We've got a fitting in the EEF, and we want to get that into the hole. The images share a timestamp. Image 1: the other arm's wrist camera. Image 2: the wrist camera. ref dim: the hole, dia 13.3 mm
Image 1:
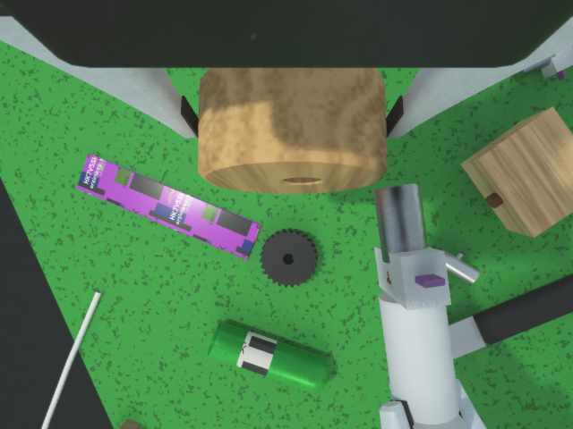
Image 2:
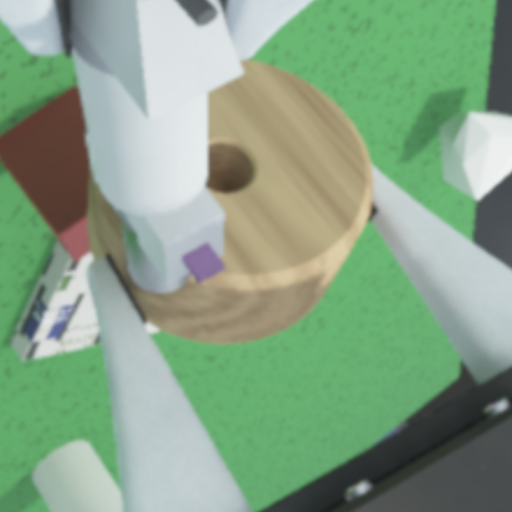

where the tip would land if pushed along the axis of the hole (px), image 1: (395, 170)
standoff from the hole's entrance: 4.8 mm
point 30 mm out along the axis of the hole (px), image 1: (302, 270)
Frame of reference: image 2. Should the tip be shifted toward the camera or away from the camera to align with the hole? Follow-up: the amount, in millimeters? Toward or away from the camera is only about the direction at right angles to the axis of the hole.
away, 30.5 mm
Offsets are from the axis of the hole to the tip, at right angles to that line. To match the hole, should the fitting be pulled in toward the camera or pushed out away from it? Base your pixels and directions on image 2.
Pushed out
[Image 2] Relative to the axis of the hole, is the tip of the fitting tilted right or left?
right
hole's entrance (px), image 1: (301, 181)
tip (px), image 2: (161, 265)
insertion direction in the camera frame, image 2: [-0.07, 0.49, 0.87]
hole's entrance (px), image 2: (223, 165)
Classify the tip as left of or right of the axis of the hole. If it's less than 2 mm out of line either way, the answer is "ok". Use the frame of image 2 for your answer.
left
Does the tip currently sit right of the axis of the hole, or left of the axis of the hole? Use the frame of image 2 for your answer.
left
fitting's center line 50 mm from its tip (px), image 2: (144, 90)
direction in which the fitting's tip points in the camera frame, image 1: [-0.13, -0.99, 0.00]
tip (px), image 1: (396, 186)
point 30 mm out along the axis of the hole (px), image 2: (250, 68)
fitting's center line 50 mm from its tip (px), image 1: (419, 360)
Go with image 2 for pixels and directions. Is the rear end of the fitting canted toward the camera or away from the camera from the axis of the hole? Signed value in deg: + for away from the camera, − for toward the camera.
-2
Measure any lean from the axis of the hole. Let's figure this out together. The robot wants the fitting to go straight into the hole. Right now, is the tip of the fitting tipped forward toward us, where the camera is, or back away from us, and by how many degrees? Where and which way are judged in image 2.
Back away from us, 2 degrees.
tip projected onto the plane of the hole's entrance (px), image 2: (158, 277)
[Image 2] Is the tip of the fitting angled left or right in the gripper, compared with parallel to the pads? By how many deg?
right, 5°
